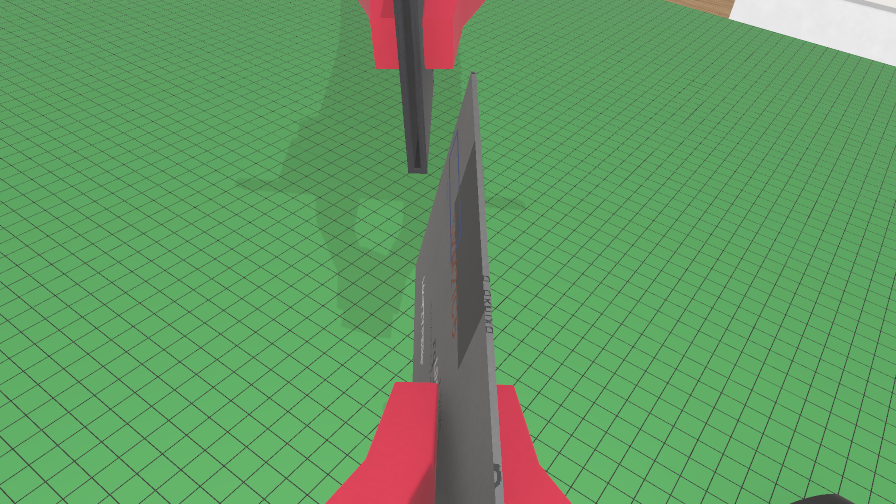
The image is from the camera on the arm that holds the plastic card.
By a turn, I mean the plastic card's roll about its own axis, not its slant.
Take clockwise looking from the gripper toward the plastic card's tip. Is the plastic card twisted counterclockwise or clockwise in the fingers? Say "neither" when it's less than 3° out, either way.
Clockwise
